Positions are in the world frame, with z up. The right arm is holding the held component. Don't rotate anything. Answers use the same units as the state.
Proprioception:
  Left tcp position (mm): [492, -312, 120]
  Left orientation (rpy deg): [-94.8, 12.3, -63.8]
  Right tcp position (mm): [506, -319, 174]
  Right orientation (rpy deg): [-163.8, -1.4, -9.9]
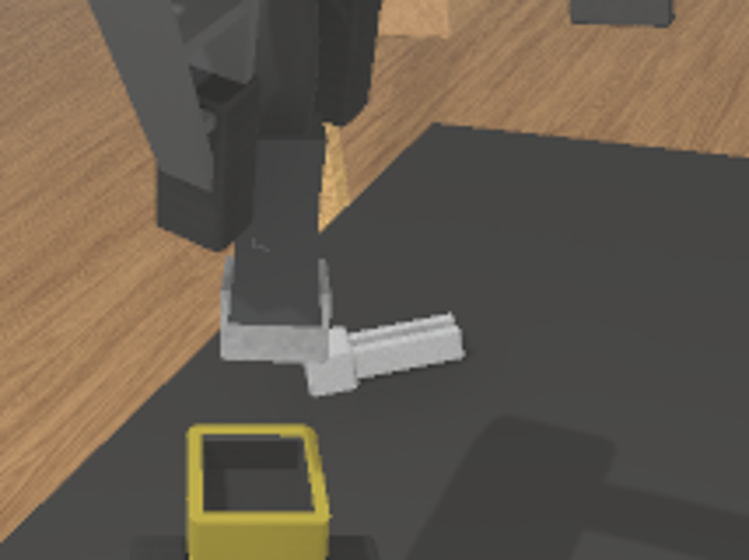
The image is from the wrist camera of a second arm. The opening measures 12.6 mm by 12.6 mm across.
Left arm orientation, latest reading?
[-94.8, 12.3, -63.8]
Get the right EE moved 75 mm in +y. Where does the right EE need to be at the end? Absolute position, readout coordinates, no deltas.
[506, -244, 174]
